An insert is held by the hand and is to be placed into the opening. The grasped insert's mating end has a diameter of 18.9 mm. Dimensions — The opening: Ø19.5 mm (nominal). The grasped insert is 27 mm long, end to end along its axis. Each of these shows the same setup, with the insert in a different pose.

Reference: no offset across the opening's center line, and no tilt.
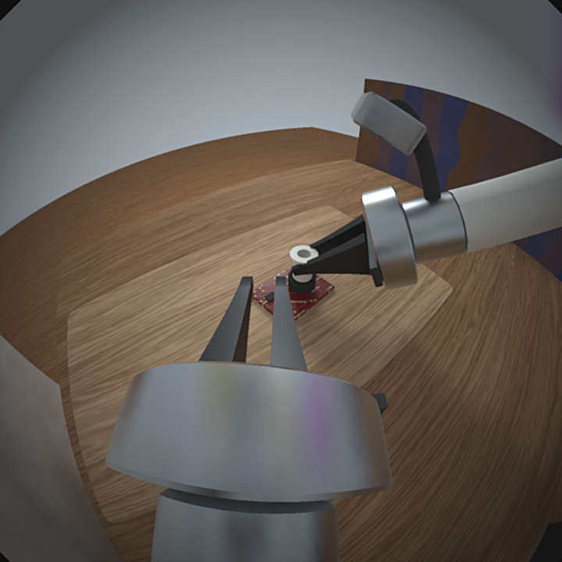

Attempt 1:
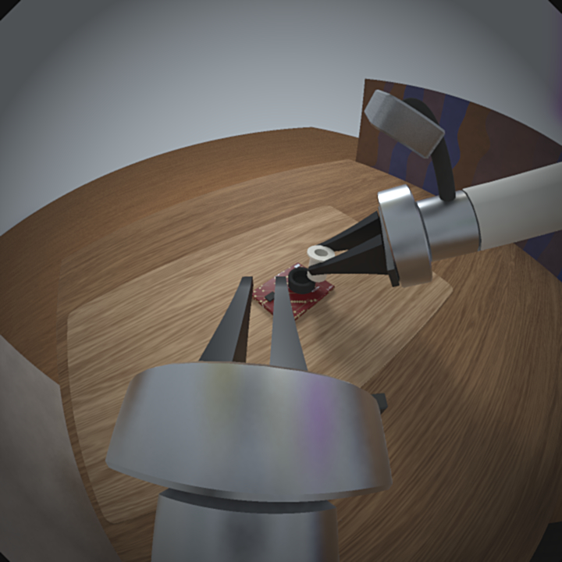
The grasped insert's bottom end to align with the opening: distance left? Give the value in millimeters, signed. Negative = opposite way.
14.1
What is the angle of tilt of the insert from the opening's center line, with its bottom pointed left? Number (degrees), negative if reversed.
3
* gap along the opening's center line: 1.4 mm

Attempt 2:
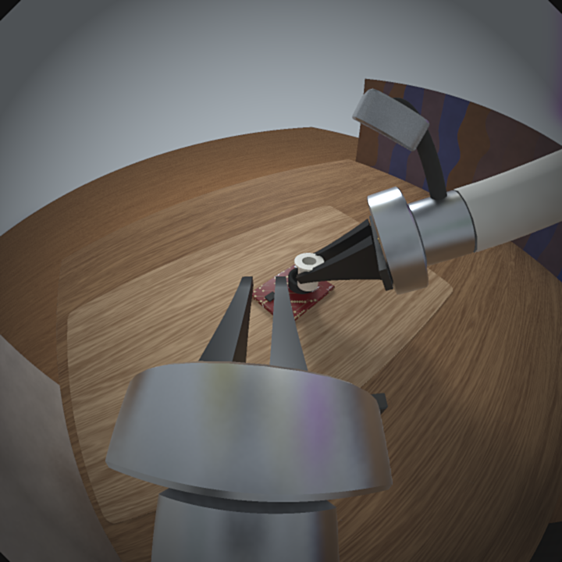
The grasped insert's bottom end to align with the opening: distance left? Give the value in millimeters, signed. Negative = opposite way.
6.0
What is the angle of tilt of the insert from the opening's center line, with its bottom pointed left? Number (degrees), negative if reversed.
-2
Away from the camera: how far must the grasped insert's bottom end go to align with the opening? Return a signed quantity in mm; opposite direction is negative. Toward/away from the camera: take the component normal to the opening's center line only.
11.8
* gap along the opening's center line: 0.9 mm

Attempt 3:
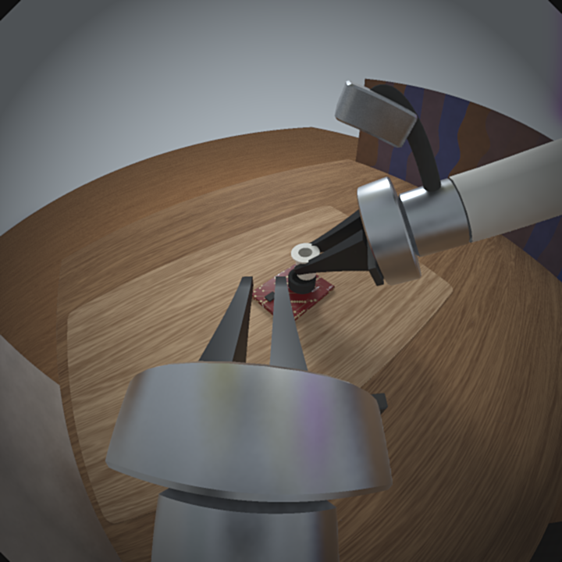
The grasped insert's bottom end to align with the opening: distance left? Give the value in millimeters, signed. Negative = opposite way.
4.0
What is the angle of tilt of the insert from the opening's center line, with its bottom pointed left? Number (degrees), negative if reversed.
-6
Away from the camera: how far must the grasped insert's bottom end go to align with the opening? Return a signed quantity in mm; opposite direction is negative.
-1.9
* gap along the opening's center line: 3.1 mm
